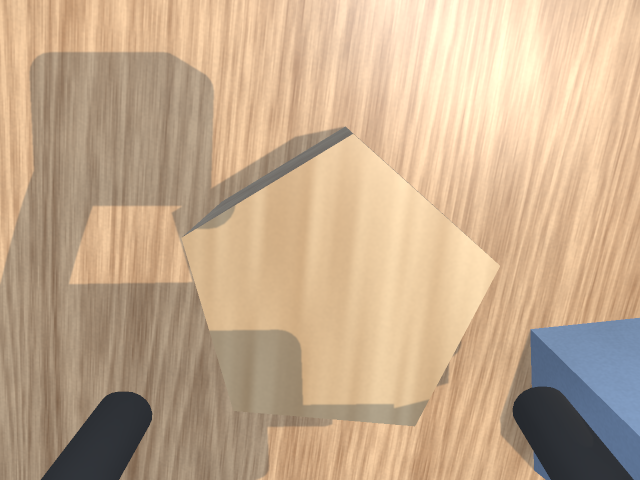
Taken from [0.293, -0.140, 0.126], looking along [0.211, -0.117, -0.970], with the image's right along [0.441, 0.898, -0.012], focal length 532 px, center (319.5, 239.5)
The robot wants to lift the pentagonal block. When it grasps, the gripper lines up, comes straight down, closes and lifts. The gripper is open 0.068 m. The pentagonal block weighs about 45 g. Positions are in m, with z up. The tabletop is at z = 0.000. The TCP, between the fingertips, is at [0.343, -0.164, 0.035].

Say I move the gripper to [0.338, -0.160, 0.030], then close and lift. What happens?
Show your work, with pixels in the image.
Open fingertips: [165, 365] and [510, 361]
Their height above the table: 0.030 m
Way in: clear.
The fingers overlap it by 0.007 m from their tips.
Width at the pads: 0.039 m
Once gripped, the pads press on it about 20° from head-on.
Weight: about 45 g
Center of mass: [334, 270], 0.015 m horizontally from the middle of where it's gripped
The pads can hold that.
Answer: It's held firmly, and lifts cleanly.

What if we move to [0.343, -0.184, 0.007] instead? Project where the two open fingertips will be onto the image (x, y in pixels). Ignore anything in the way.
[119, 378] and [394, 375]

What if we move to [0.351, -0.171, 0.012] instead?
[173, 394] and [460, 391]

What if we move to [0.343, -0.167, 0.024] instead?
[159, 386] and [482, 383]

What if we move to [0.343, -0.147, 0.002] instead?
[254, 309] and [528, 305]
